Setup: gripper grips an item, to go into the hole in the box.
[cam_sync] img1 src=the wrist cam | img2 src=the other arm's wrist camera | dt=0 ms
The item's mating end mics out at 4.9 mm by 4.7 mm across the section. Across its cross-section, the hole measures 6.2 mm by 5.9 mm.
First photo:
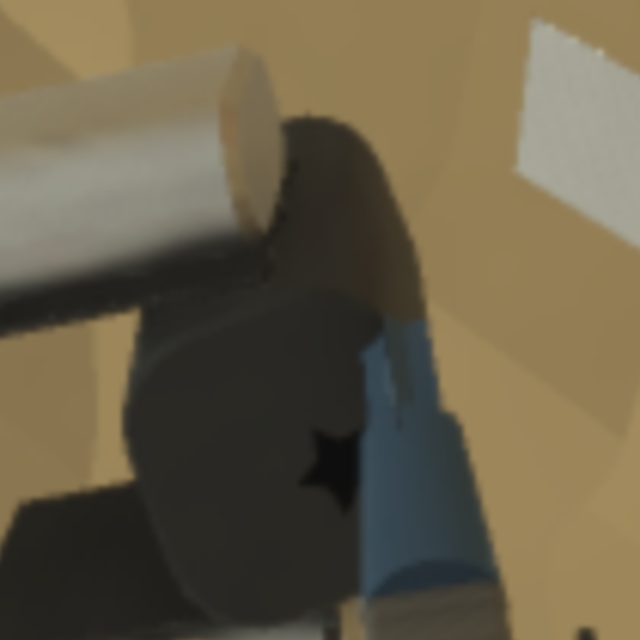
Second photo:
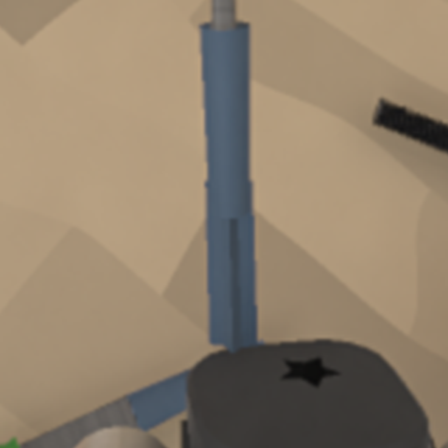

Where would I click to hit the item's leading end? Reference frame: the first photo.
(401, 345)

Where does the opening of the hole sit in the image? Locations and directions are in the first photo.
(342, 466)

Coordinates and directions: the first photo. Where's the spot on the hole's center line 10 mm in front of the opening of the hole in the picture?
(346, 545)

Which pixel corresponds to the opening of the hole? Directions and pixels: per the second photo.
(308, 371)

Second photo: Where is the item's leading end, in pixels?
(233, 341)

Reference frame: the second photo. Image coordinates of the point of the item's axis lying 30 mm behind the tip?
(225, 40)

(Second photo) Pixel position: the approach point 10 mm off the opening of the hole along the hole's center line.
(304, 262)

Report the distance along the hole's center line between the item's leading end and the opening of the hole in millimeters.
0.2 mm

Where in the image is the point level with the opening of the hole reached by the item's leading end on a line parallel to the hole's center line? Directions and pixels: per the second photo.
(233, 343)

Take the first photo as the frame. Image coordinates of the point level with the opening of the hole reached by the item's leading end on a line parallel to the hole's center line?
(400, 343)

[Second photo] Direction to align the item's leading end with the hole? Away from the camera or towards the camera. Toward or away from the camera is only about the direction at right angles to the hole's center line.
Towards

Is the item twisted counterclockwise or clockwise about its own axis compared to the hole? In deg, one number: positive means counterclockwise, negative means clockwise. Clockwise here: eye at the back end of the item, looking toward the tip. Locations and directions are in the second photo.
-13

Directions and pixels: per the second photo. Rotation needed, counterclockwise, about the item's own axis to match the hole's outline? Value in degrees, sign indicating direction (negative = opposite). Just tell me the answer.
13

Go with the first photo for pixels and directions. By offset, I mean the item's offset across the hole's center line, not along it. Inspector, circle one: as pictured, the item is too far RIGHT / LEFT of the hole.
Right

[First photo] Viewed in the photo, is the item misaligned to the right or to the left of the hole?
Right
